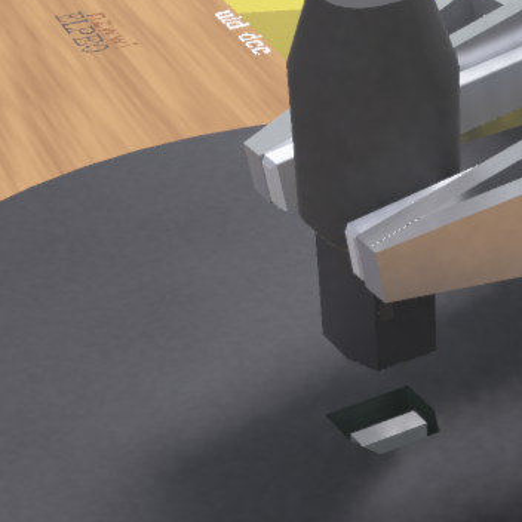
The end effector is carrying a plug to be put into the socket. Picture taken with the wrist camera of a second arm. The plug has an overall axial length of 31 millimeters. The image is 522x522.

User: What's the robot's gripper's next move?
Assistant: It's lined up and straight, so slide it straight in.

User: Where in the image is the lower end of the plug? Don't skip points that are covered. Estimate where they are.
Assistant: (385, 342)

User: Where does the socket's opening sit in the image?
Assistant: (388, 421)

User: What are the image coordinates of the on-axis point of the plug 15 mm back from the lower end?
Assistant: (377, 181)

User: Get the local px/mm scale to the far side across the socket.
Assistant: 6.6

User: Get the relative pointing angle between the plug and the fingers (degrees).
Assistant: 82

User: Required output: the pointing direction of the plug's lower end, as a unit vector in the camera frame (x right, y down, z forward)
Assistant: [0.03, 0.79, 0.61]

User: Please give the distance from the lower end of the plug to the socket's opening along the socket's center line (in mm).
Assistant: 8

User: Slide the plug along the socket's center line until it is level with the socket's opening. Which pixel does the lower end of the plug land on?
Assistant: (389, 420)
